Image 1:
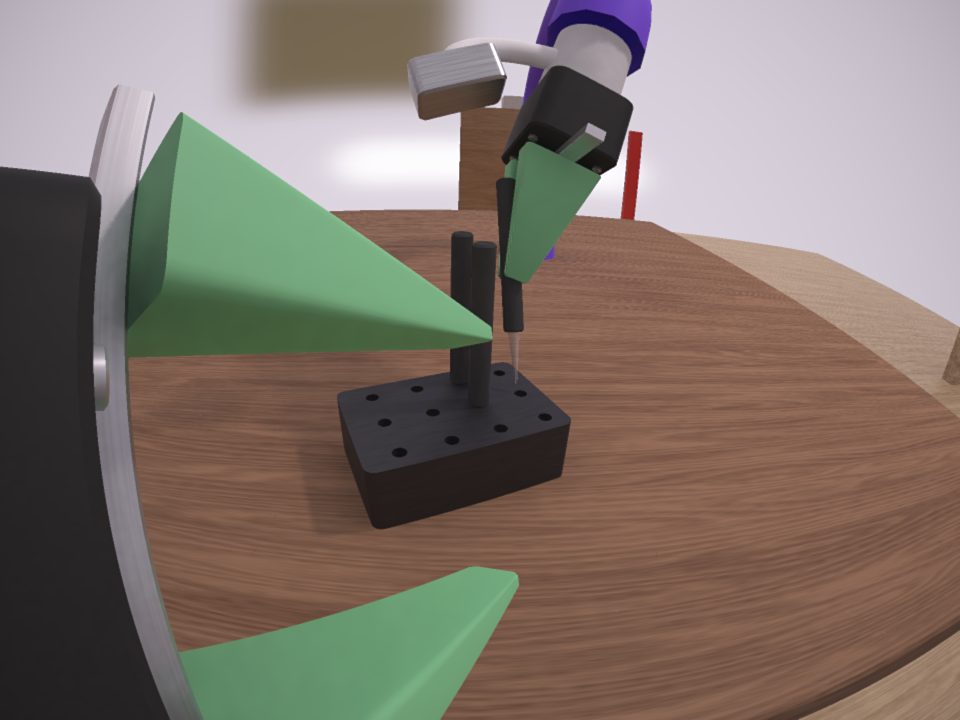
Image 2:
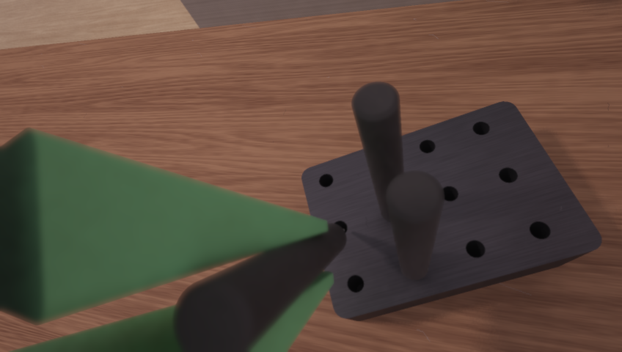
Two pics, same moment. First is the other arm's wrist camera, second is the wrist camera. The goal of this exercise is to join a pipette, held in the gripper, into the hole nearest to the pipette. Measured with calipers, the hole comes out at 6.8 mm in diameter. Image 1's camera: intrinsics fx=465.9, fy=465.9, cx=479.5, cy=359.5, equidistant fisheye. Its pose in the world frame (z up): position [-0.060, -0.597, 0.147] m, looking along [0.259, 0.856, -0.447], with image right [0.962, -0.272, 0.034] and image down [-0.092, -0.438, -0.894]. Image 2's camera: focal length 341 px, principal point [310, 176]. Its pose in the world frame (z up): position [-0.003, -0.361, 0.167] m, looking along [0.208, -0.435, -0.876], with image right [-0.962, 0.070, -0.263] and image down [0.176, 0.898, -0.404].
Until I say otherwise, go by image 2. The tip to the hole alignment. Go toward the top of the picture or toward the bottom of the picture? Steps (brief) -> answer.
Tip at [343, 230], hole at [339, 228]
Gap along the axis ≈ 4.8 mm
Pushed straight in, it lands at [345, 233]
Its miss has a component of 5.1 px toward the bottom of the picture
Scale that way ≈ 2.25 px/mm
Offset = 5.1 / 2.25 = 2.3 mm
Answer: Up
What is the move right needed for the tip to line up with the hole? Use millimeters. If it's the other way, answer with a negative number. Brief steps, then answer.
Tip at [343, 230], hole at [339, 228]
Gap along the axis ≈ 4.8 mm
Pushed straight in, it lands at [345, 233]
Its miss has a component of 5.2 px right
Scale that way ≈ 2.28 px/mm
Offset = 5.2 / 2.28 = 2.3 mm
Answer: -2.3
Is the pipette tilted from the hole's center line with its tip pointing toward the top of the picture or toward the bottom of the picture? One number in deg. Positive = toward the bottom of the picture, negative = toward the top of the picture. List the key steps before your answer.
Tip at [343, 230]
50 mm back along its center line: [316, 249]
If it were straight, that would be at [311, 184]
The difference has a component of 61.4 px toward the bottom of the picture
At about 3.37 px/mm, that's 61.4 / 3.37 = 18.2 mm
Its tail end leans asin(18.2 / 50) = 21° that way, so its tip points toward the top of the picture
Answer: -21
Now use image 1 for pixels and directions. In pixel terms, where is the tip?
[515, 383]
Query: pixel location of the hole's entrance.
[520, 393]
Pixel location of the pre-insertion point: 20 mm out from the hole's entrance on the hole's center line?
[523, 358]
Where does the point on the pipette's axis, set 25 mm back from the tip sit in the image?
[513, 335]
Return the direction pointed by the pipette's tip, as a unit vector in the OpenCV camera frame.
[0.05, 0.99, 0.10]
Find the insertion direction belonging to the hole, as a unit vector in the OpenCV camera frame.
[-0.03, 0.89, 0.45]
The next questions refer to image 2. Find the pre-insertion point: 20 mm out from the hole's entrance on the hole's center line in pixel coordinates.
[329, 214]
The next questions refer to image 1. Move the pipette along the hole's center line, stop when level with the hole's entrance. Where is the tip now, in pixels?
[515, 391]
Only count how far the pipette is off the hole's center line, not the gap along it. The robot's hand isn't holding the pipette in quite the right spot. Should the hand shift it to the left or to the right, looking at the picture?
It should shift it to the right.
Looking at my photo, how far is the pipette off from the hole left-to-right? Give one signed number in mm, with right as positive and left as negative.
-2.9 mm
